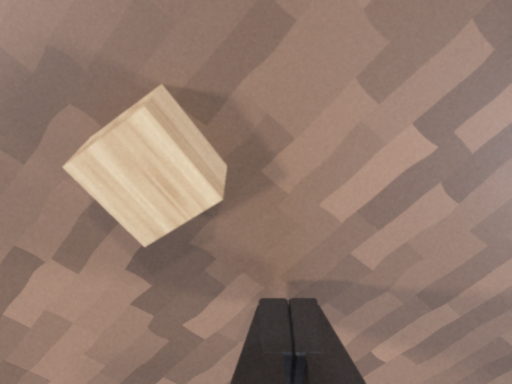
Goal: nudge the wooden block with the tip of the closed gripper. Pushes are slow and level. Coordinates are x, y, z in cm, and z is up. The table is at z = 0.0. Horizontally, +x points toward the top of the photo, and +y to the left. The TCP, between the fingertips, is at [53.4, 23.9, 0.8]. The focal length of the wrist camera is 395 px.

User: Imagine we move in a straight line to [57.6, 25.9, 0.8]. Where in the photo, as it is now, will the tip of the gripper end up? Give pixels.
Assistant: [204, 179]

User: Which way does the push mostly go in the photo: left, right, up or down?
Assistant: up

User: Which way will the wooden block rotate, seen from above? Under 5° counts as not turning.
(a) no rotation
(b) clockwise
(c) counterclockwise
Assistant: c
